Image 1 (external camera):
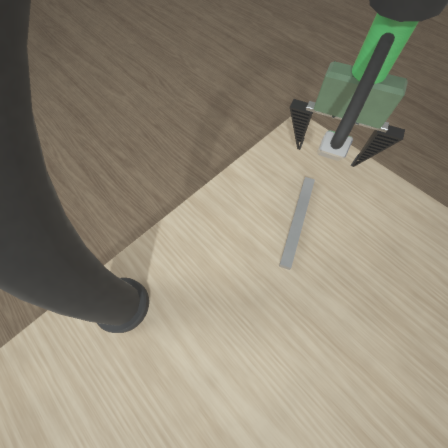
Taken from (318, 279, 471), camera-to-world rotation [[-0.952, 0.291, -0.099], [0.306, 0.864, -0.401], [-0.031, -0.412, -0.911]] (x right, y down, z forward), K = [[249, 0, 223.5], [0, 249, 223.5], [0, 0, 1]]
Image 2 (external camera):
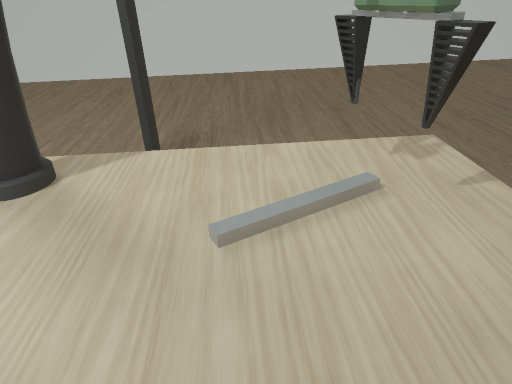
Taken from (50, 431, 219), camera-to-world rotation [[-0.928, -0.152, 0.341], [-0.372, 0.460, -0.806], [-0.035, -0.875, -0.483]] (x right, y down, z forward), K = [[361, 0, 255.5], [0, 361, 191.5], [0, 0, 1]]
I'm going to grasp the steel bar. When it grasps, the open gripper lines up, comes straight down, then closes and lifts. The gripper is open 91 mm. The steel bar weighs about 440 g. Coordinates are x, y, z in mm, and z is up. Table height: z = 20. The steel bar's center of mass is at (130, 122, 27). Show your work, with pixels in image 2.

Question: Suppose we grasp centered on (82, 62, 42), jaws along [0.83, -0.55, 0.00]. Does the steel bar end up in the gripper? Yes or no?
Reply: Open fingertips: (330, 160) and (395, 189)
Their height above the table: 22 mm
Way in: clear.
Between the pads: nothing. They close 8 mm short of it.
Answer: No
